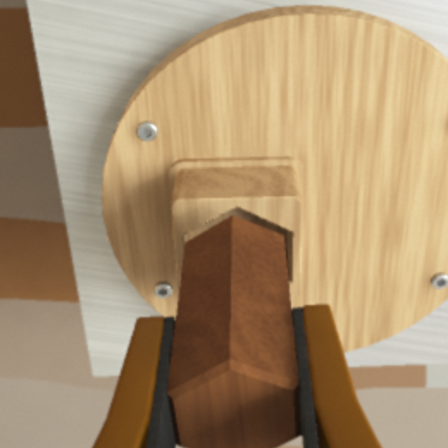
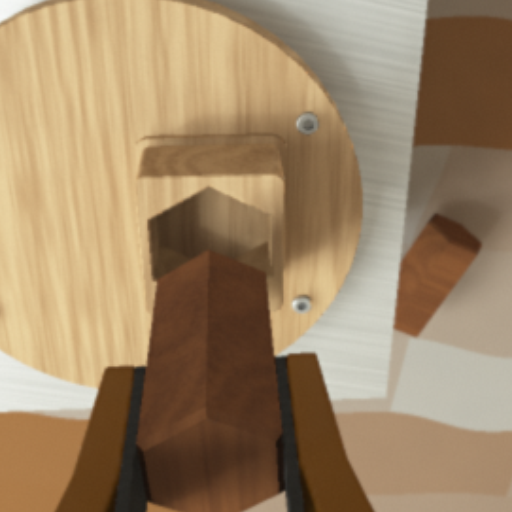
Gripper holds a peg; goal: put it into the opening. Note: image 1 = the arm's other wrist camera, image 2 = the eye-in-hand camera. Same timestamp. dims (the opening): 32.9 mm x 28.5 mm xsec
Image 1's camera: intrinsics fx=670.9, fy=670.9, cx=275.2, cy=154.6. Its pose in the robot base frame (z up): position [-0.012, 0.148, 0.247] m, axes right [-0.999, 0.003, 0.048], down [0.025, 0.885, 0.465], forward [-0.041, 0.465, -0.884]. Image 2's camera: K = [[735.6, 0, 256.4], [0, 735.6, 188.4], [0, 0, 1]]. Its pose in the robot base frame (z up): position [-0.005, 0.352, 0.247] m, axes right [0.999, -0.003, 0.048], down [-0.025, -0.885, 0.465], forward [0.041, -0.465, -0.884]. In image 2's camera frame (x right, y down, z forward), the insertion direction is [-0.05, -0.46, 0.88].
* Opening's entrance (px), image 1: x=238, y=259
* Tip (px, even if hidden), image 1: x=236, y=259
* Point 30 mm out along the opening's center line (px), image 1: x=238, y=337
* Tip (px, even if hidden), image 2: x=213, y=298
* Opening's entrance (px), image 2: x=212, y=248
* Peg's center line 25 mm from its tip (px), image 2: x=213, y=372
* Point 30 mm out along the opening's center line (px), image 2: x=211, y=328
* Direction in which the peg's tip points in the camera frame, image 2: [-0.05, -0.46, 0.88]
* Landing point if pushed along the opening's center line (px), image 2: x=214, y=274
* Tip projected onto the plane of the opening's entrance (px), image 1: x=237, y=237
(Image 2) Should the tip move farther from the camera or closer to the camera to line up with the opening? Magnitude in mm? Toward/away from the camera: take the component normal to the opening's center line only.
7 mm closer
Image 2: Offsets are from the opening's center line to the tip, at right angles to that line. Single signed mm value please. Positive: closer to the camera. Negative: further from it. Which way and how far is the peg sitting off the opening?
-7
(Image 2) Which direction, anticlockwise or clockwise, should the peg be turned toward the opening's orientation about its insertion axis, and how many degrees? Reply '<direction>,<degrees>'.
clockwise,3
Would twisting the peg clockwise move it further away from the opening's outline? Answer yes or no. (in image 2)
No
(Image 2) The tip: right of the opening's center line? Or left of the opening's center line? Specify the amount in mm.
1 mm right
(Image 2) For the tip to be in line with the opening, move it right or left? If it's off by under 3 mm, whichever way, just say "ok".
ok
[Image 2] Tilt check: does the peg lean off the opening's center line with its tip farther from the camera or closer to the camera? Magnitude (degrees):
0°
